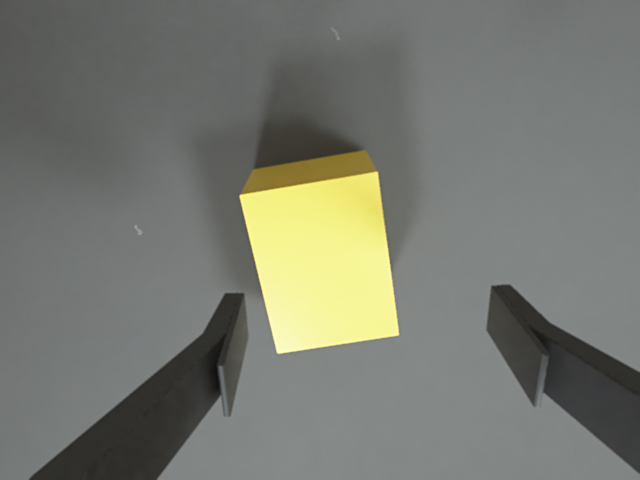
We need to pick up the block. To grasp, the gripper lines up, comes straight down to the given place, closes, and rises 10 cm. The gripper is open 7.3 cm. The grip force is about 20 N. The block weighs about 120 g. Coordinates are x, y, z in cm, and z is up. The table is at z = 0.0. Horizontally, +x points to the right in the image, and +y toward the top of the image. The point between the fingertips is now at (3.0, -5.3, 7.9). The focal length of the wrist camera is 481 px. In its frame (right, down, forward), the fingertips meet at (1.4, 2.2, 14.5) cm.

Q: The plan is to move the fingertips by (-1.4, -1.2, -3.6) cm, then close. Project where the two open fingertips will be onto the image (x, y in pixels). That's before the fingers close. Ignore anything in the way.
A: (222, 295) and (414, 289)

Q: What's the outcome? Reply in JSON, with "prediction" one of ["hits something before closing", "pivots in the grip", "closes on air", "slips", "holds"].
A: {"prediction": "closes on air"}

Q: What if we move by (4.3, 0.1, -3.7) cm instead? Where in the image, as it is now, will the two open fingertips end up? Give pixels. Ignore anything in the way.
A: (373, 260) and (568, 254)

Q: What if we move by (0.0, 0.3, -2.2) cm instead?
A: (254, 275) and (467, 268)

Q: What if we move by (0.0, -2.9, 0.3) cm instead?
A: (250, 398) and (479, 391)
